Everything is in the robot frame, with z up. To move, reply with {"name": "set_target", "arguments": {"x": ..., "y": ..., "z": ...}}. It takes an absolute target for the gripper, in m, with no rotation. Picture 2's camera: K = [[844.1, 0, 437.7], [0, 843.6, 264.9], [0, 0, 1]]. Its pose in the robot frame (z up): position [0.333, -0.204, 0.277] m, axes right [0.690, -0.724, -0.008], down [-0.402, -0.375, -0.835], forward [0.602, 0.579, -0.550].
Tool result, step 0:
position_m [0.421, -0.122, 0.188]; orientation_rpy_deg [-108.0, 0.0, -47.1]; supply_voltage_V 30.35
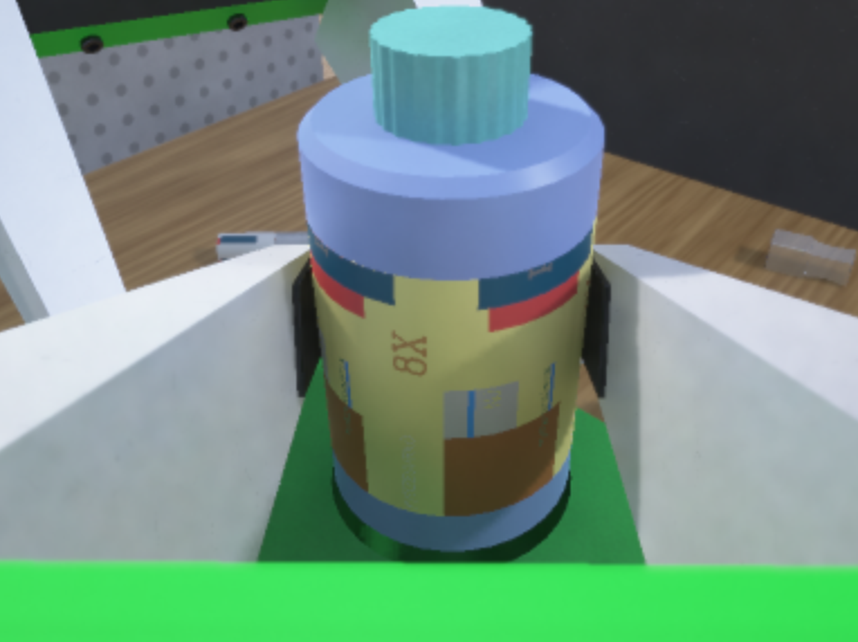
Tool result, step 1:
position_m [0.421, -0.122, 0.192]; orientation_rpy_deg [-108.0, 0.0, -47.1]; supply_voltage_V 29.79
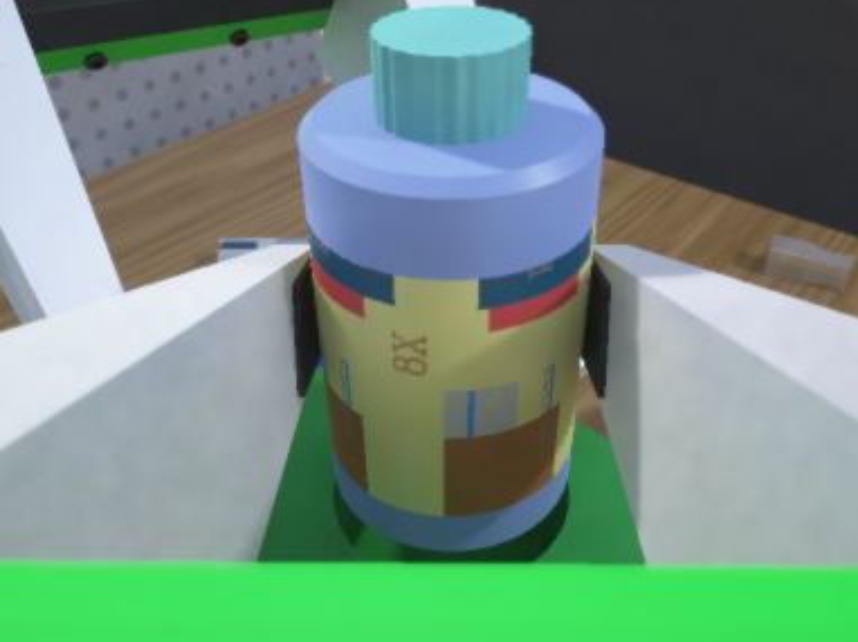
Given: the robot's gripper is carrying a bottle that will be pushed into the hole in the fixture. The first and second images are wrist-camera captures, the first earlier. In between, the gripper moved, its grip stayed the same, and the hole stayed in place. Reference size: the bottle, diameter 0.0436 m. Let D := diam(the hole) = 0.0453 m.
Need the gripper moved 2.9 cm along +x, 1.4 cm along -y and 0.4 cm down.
{"name": "set_target", "arguments": {"x": 0.450, "y": -0.136, "z": 0.188}}
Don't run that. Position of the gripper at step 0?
[0.421, -0.122, 0.188]
